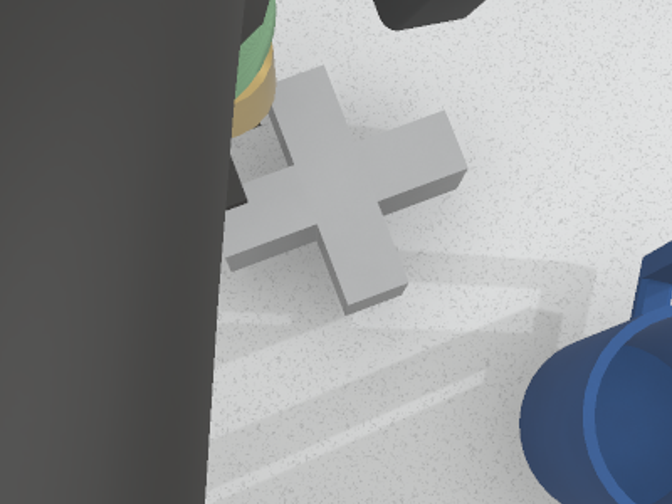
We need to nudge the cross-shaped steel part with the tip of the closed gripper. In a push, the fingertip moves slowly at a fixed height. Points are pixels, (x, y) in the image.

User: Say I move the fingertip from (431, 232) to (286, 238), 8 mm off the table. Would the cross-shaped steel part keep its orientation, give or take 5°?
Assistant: No.
